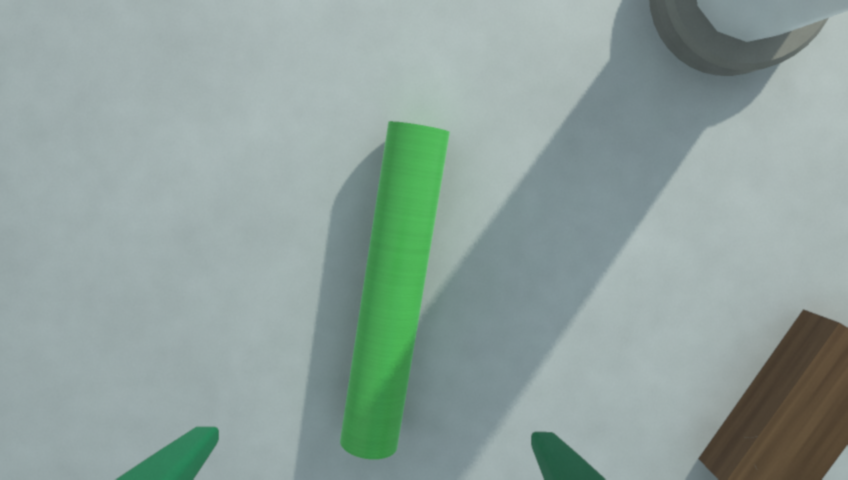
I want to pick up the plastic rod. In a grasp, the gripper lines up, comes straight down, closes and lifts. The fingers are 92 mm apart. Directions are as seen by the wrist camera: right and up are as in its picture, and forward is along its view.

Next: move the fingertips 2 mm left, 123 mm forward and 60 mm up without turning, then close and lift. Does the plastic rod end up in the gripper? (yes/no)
yes

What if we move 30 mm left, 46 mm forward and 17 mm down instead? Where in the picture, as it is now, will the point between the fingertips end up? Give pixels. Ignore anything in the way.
[306, 437]

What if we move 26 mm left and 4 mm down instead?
[286, 450]

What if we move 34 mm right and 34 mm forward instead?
[478, 401]

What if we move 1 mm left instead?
[372, 437]

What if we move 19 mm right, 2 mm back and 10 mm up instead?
[439, 405]

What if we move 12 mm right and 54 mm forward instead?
[418, 387]
